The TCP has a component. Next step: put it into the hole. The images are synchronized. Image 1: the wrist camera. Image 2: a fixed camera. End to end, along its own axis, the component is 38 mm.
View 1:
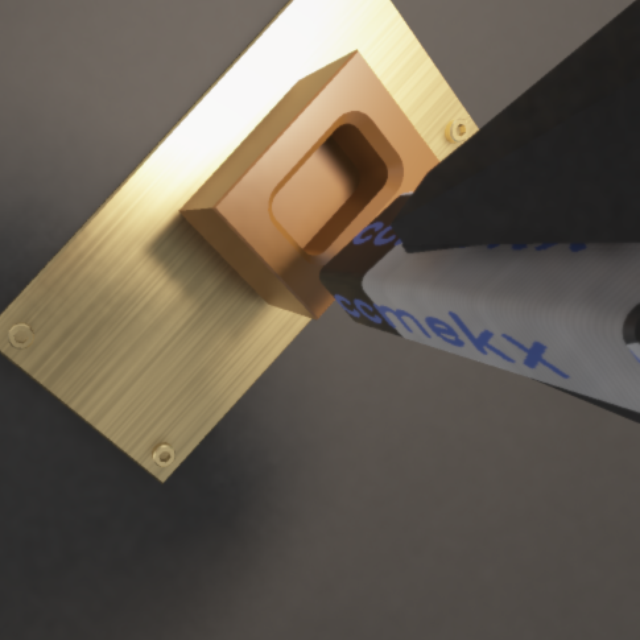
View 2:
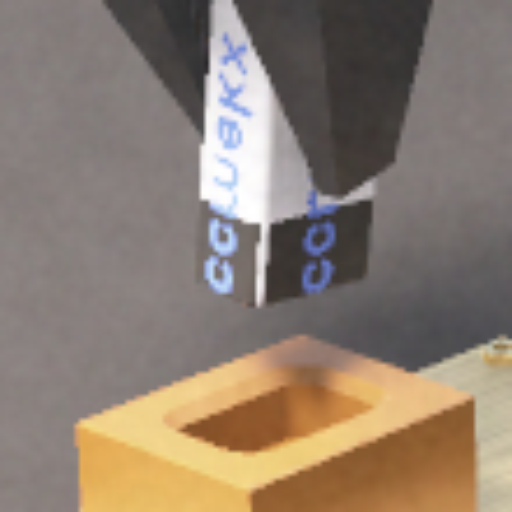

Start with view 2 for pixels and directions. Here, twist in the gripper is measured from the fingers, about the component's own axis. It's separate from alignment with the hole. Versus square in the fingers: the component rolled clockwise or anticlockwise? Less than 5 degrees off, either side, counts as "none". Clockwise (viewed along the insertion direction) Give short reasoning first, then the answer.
Across its tip, its midline runs from (220, 294) to (341, 262)
Square in the fingers, that would run from (219, 294) to (341, 262)
So it's rolled about 0°
=> none

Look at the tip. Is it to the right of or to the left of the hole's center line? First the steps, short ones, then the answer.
Tip at (281, 278), hole at (276, 407)
Gap along the axis ≈ 11.7 mm
Pushed straight in, it lands at (285, 370)
Its miss has a component of 10.1 px to the right
Scale that way ≈ 8.59 px/mm
Offset = 10.1 / 8.59 = 1.2 mm
=> Right

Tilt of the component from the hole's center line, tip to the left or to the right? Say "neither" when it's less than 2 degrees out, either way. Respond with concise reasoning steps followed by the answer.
Tip at (281, 278)
10 mm back along its center line: (287, 198)
If it were straight, that would be at (278, 197)
The difference has a component of 9.0 px to the right
At about 8.64 px/mm, that's 9.0 / 8.64 = 1.0 mm
Its rear end leans asin(1.0 / 10) = 6° that way, so its tip points to the left
=> Left

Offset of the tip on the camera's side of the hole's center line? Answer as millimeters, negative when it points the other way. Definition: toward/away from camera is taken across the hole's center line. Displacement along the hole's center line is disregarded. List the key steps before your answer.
View 2: tip at (281, 278), hole at (276, 407)
View 1: tip at (381, 259), hole at (337, 189)
Let g be the gap along the axis, d the offset away from view 2's camera, and s the offset to the right in view 2
s ≈ 1.2 mm
In view 2 it looks 15.1 mm out along the axis: 0.92 g + 0.39 d = 15.1
In view 1 it looks 11.0 mm across the axis (down is positive): 1.0 d - 0.05 s = 11.0
Solving: g = 11.7 mm, d = 11.1 mm
=> -11.1

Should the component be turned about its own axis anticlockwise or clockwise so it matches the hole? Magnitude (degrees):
3 degrees anticlockwise

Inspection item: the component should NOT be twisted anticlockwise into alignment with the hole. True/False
False
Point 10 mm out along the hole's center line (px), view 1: (382, 184)
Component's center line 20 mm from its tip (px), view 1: (508, 269)
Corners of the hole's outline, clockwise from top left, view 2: (166, 419), (300, 365), (386, 396), (251, 451)
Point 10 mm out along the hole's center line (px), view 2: (273, 327)
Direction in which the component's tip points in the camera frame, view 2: [-0.10, 0.90, 0.43]
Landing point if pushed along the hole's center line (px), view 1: (330, 254)
